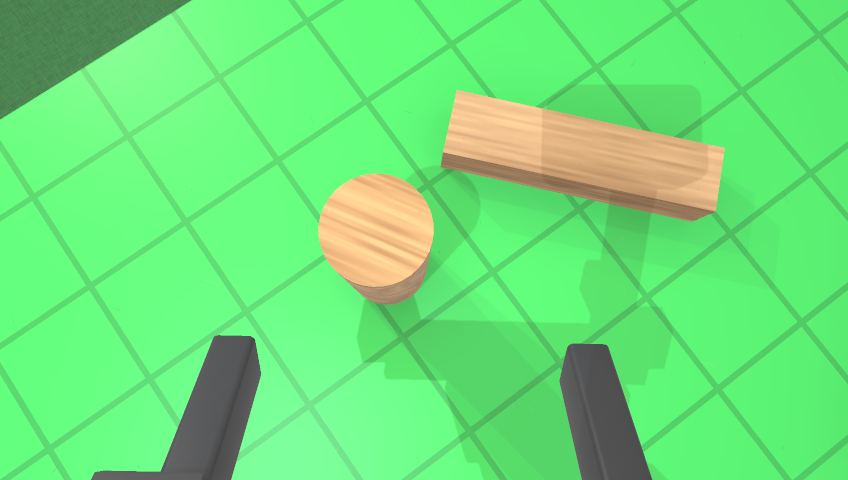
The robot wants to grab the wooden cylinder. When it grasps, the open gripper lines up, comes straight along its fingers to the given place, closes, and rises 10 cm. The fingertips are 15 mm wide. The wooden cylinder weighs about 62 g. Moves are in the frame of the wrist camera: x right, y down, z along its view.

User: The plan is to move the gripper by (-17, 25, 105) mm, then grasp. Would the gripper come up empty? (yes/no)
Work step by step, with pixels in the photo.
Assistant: Open fingertips: (285, 366) and (464, 370)
Their height above the table: 28 mm
Way in: clear.
Between the pads: nothing. They close 33 mm to the side of it.
Answer: yes

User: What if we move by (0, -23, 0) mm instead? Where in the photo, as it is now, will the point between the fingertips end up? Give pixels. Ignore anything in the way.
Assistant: (411, 263)

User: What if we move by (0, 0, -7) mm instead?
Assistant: (410, 362)

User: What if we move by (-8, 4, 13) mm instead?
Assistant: (384, 362)
